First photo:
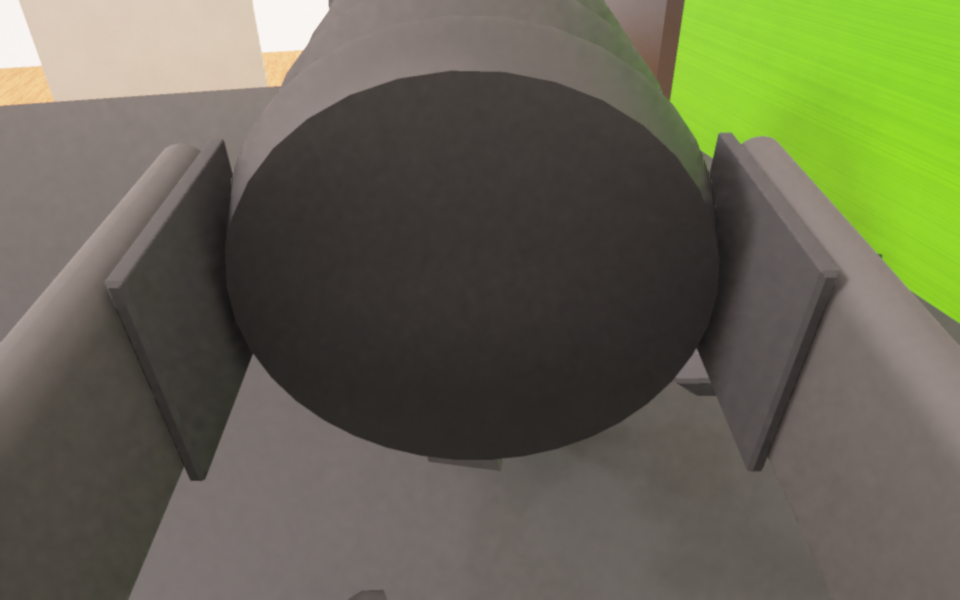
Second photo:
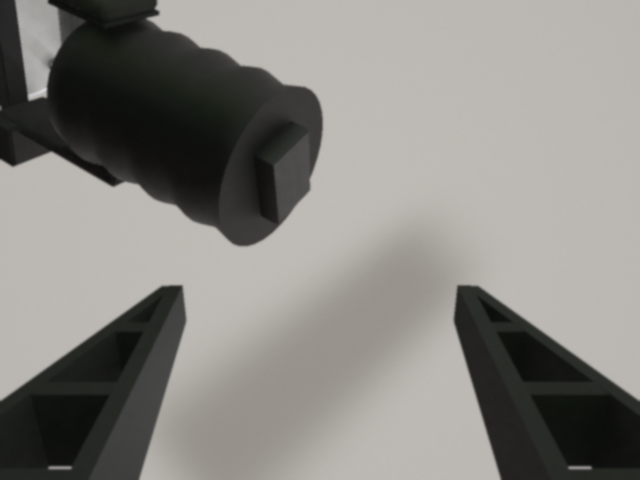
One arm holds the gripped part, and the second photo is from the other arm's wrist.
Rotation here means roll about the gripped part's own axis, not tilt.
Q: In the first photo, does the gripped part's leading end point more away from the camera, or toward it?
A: Away
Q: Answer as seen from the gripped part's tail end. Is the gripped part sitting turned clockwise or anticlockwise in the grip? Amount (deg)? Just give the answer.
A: 17° clockwise
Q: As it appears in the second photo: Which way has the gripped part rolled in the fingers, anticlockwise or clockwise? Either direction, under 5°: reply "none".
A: Anticlockwise
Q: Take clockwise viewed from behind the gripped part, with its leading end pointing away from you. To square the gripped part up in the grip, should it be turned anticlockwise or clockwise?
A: Anticlockwise
